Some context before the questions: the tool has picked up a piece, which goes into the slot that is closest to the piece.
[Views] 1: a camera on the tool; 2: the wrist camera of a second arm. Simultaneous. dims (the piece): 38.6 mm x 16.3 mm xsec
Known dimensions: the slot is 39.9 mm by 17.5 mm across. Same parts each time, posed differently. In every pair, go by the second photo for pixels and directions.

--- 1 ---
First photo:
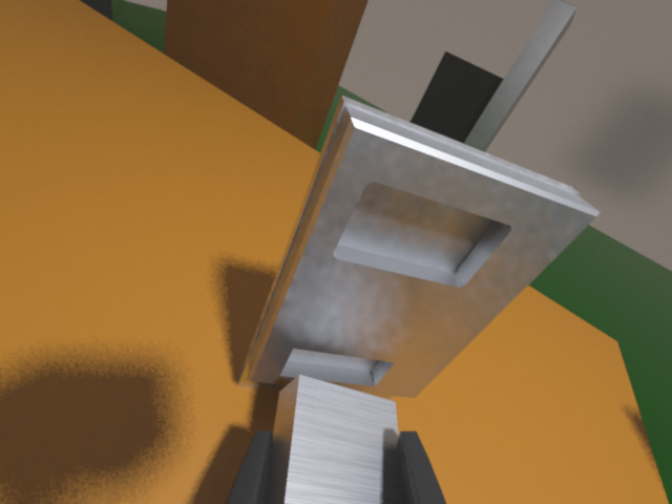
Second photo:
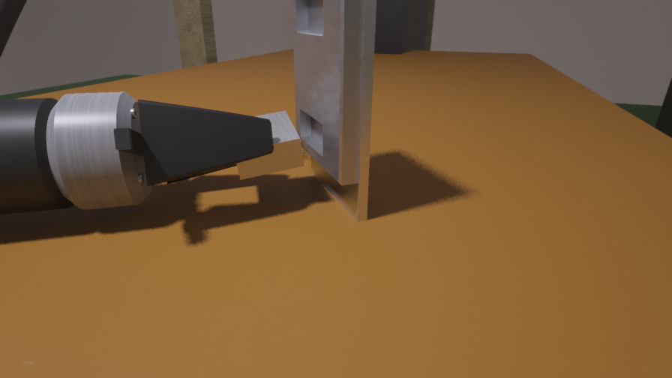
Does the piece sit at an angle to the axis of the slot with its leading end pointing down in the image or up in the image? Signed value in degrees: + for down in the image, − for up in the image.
-6

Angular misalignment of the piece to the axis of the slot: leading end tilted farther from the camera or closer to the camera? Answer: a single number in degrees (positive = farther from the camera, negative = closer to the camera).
-7

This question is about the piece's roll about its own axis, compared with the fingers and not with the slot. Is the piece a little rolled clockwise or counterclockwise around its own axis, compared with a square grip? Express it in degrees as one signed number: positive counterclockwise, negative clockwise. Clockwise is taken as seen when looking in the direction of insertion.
-30

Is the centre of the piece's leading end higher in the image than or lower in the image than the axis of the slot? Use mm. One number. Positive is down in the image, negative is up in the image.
2.2

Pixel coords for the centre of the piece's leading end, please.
(294, 136)

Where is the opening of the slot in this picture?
(310, 131)

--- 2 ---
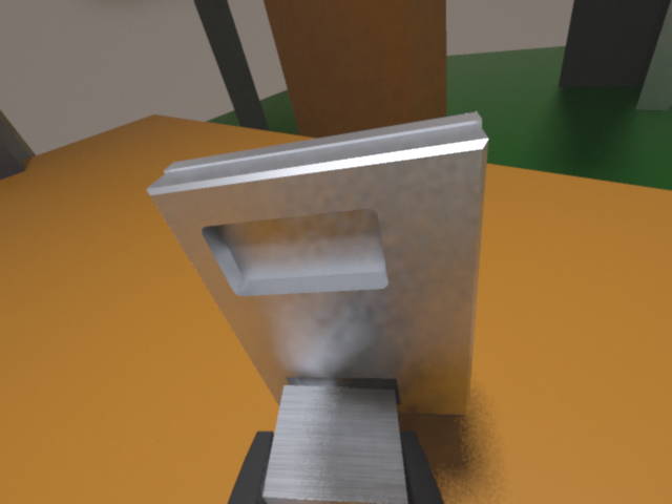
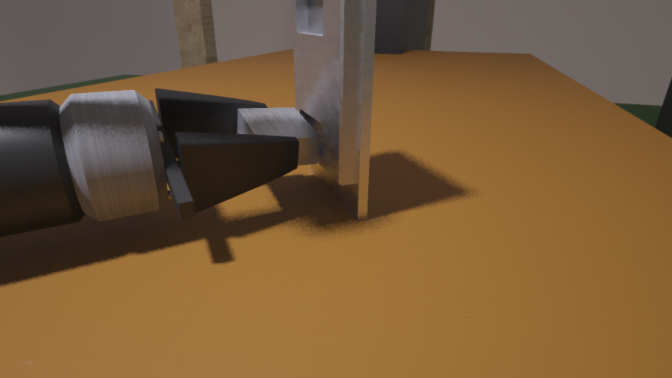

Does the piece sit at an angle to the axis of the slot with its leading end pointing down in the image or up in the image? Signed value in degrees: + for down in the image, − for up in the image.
2

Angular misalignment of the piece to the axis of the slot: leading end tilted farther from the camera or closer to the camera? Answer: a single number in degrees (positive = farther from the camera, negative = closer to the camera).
7

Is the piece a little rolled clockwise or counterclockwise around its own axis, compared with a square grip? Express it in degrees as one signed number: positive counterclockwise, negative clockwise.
0

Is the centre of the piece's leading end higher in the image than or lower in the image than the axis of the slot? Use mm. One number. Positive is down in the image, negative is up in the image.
1.4

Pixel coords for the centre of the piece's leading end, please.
(305, 134)

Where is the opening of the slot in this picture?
(310, 131)
